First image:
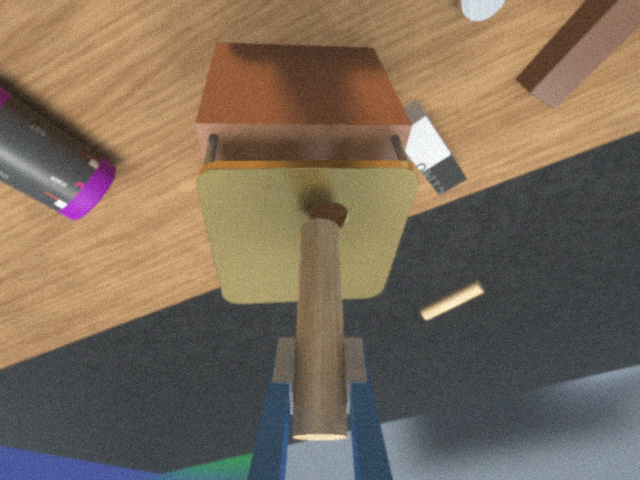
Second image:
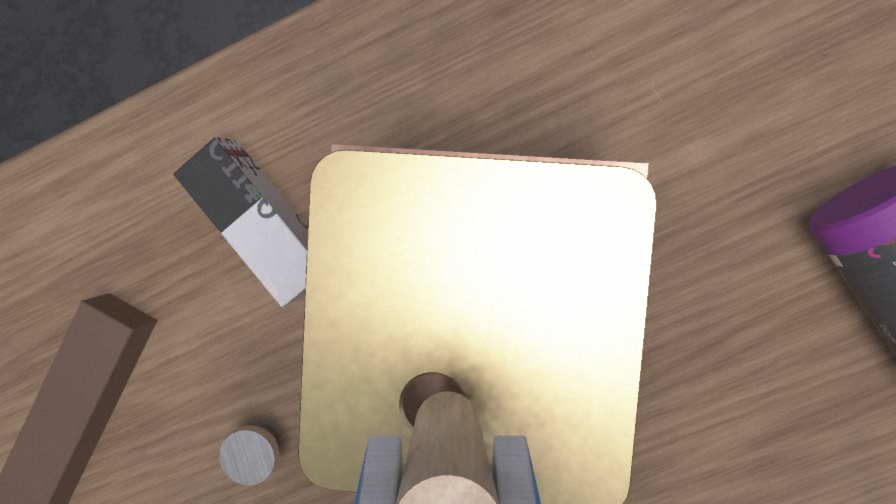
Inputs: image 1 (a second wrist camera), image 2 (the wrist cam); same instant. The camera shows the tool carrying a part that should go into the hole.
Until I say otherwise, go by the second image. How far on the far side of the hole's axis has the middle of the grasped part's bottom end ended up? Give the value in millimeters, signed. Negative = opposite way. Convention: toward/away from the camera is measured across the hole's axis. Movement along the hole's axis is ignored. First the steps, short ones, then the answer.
The second image: leading end at (447, 423), hole at (432, 405)
The first image: leading end at (319, 230), hole at (328, 217)
Let g be the gap along the axis, d the offset away from the second image's camera, and s the offset to the right in the second image
s ≈ 6.1 mm
In the second image it looks 3.6 mm out along the axis: 0.33 g + 0.94 d - 0.04 s = 3.6
In the first image it looks 5.7 mm out along the axis: 0.71 g - 0.64 d - 0.29 s = 5.7
Solving: g = 10.8 mm, d = 0.3 mm
Answer: +0.3

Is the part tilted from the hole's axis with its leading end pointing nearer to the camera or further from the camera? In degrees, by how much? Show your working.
If it were straight, the part would be seen about 20° from end-on
It's seen about 11° from end-on
Its tail end leans 20 - 11 = 9° nearer to the camera, so its leading end points further from the camera
Answer: Further, 9 deg

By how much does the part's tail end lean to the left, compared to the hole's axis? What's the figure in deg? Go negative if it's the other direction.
-3

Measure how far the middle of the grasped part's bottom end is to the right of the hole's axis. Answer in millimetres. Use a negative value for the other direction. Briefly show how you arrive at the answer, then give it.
Leading end at (447, 423), hole at (432, 405)
Gap along the axis ≈ 10.9 mm
Pushed straight in, it lands at (450, 412)
Its miss has a component of 18.8 px to the right
Scale that way ≈ 3.08 px/mm
Offset = 18.8 / 3.08 = 6.1 mm
Answer: +6.1
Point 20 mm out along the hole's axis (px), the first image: (333, 245)
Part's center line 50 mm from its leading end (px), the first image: (319, 324)
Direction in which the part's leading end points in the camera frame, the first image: [0.00, -0.83, 0.56]
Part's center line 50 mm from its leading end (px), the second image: (447, 466)
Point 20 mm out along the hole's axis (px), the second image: (425, 427)
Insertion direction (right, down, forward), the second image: [0.09, -0.10, 0.99]
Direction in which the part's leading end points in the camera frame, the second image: [0.00, 0.05, 1.00]
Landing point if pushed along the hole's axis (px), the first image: (318, 215)
